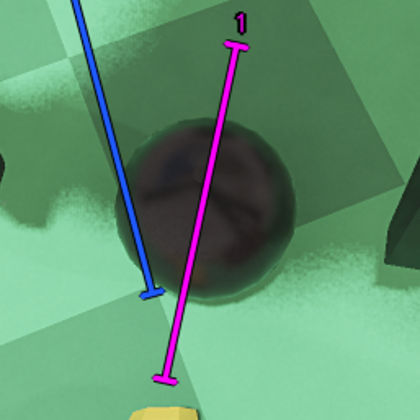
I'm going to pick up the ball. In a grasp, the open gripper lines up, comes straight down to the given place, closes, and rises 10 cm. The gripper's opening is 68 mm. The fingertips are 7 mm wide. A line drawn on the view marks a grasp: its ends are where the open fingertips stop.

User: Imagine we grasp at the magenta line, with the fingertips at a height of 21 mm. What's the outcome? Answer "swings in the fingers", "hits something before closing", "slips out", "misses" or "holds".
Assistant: holds
